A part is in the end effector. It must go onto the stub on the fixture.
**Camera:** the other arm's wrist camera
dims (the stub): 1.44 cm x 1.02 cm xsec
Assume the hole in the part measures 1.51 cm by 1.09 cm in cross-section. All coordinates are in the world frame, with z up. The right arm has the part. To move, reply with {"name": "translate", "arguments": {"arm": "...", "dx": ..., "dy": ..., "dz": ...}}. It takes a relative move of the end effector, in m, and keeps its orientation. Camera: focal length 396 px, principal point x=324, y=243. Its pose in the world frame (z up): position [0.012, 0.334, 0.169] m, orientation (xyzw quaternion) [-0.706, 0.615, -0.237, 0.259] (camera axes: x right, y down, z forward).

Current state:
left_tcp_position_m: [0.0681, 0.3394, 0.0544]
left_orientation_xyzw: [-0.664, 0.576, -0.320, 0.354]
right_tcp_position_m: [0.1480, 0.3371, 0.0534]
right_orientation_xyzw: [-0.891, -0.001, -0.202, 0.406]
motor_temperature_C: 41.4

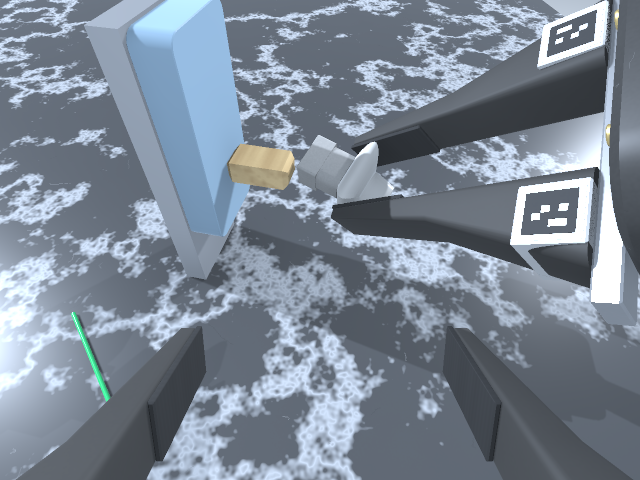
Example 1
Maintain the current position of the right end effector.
{"name": "translate", "arguments": {"arm": "right", "dx": 0.0000, "dy": 0.0000, "dz": 0.0000}}
